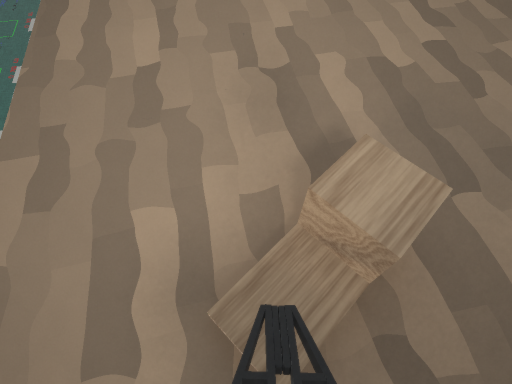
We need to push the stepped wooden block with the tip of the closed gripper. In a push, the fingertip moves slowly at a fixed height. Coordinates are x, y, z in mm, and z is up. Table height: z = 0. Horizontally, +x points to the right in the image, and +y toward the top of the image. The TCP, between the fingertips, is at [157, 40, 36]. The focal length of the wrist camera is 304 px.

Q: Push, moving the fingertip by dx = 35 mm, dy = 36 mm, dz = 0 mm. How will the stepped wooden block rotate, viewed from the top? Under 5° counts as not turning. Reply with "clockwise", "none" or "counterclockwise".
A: none

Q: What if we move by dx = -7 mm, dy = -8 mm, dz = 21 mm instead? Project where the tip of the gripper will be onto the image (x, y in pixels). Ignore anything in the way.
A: [262, 322]

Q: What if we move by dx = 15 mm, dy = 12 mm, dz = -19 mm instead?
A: [307, 288]

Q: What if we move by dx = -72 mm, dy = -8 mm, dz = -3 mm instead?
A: [82, 331]
